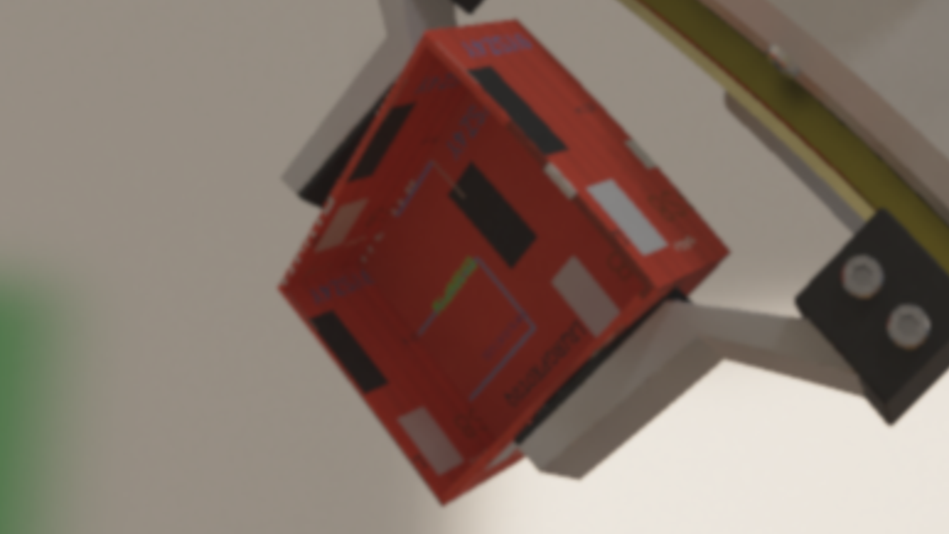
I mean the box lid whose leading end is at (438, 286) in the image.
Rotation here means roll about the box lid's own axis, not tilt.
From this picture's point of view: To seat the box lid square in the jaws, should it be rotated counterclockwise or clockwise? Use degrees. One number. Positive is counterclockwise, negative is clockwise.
9
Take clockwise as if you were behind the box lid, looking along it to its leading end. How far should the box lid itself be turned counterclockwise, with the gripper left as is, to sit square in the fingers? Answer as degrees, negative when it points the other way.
-9
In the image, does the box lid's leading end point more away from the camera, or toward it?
Toward
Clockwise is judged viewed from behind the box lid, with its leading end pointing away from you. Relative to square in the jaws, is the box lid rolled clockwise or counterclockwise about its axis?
Counterclockwise
